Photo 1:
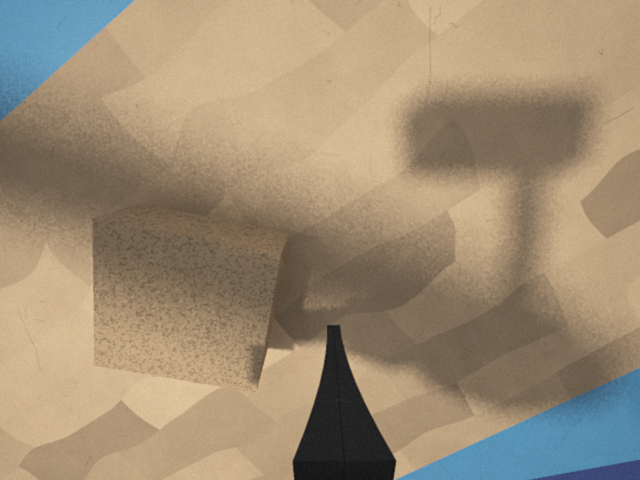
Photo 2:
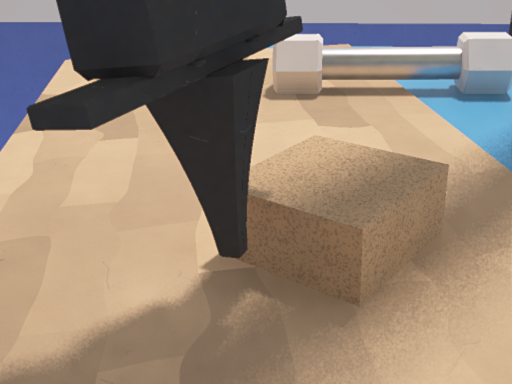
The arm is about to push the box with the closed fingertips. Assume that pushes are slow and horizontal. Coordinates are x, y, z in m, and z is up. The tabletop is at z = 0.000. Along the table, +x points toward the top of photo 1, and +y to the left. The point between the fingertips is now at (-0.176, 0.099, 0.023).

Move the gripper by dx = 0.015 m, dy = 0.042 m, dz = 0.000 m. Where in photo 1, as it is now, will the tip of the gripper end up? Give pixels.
(234, 299)

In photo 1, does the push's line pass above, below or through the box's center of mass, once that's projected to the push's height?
Above it

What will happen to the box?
It slides, and turns counterclockwise by about 10° (seen from above).

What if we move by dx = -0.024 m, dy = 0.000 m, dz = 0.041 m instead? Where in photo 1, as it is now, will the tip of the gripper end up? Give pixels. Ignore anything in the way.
(337, 465)

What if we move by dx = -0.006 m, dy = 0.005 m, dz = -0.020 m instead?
(321, 317)

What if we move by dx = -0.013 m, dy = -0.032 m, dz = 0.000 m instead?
(404, 355)
